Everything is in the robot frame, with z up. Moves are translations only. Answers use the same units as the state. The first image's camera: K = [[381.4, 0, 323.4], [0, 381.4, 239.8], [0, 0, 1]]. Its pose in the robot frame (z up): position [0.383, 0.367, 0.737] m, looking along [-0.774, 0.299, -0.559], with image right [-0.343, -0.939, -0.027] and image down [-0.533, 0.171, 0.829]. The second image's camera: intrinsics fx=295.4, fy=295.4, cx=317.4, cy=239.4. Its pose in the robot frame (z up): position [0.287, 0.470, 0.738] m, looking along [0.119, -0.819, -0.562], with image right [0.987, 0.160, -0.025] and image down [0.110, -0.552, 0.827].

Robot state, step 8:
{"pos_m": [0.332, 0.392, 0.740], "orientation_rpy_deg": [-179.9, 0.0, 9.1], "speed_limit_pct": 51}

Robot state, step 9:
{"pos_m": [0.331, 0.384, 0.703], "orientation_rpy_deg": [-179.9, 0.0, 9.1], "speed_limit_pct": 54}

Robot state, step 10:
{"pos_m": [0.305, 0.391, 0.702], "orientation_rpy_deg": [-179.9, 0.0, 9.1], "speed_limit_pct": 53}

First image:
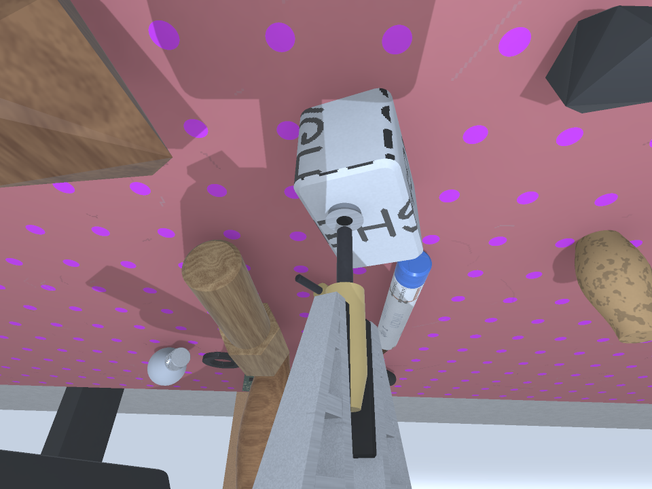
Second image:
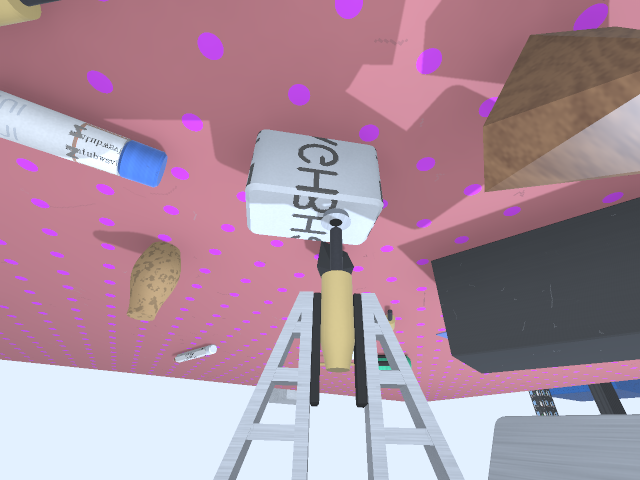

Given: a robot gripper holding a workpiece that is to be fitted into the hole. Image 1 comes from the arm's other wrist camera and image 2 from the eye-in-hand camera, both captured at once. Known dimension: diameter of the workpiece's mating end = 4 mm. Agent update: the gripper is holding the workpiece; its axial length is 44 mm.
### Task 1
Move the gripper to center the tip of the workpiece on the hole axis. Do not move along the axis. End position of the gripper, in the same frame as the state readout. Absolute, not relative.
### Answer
[0.305, 0.391, 0.702]
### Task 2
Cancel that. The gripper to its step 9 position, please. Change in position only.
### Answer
[0.026, -0.007, 0.001]
